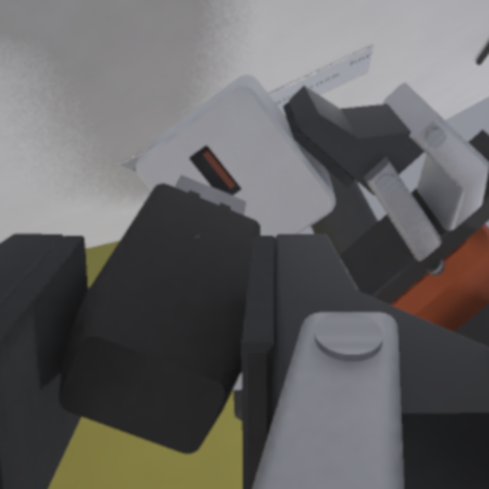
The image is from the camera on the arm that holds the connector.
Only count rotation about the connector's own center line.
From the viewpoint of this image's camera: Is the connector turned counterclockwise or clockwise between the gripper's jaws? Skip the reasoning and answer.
Clockwise
